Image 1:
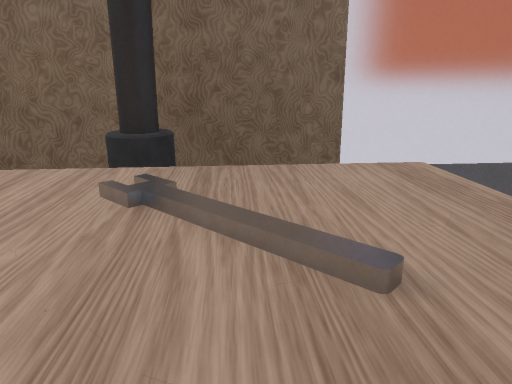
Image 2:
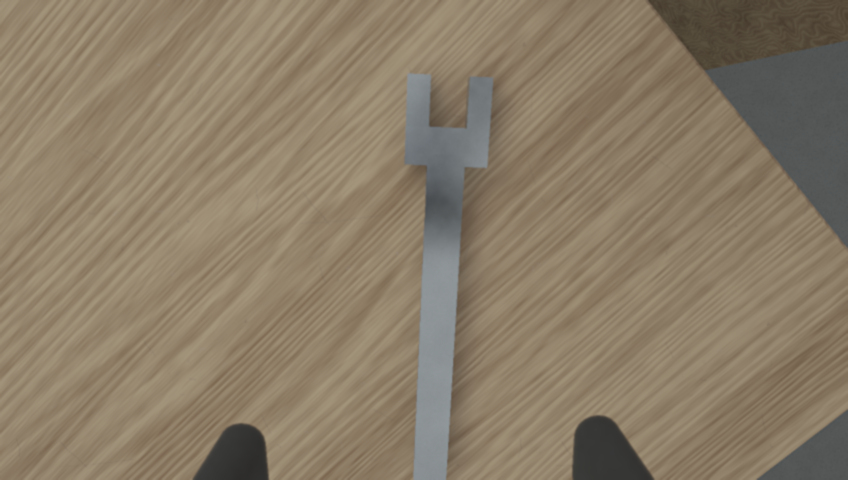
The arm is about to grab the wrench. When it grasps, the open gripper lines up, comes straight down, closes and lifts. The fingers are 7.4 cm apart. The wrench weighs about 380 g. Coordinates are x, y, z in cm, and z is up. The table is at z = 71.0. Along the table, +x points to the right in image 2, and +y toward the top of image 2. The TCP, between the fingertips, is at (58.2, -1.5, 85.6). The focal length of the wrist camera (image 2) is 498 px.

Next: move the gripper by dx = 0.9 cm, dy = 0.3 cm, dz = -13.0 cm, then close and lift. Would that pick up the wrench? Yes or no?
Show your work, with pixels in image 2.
Open fingertips: (361, 286) and (509, 283)
Their height above the table: 1.6 cm
Way in: clear.
Between the pads: nothing. They close 0.5 cm short of it.
Answer: No

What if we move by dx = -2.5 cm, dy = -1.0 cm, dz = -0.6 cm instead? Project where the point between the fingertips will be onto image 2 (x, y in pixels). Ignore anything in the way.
(323, 473)

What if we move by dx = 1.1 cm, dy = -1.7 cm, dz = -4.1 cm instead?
(453, 421)
